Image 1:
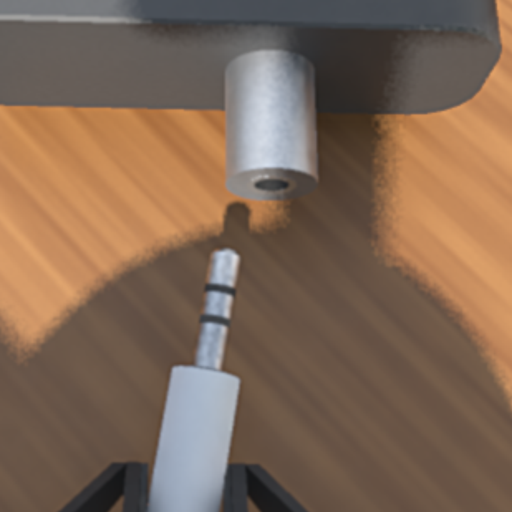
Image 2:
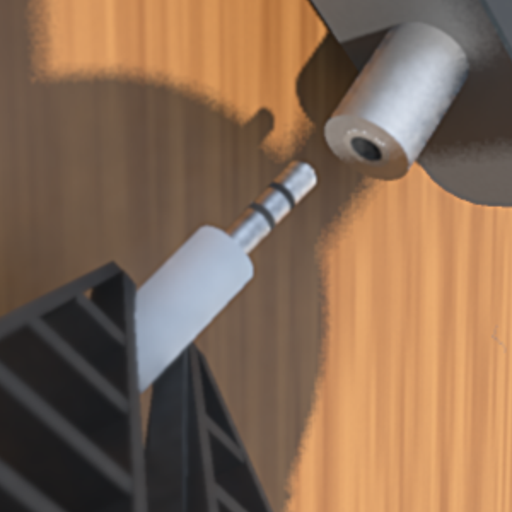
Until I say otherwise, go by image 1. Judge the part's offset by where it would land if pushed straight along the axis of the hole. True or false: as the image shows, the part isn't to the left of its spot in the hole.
False

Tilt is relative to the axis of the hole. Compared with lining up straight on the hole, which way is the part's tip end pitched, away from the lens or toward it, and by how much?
Toward the lens, 2°

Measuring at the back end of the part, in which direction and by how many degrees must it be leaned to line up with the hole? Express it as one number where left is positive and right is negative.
-9°
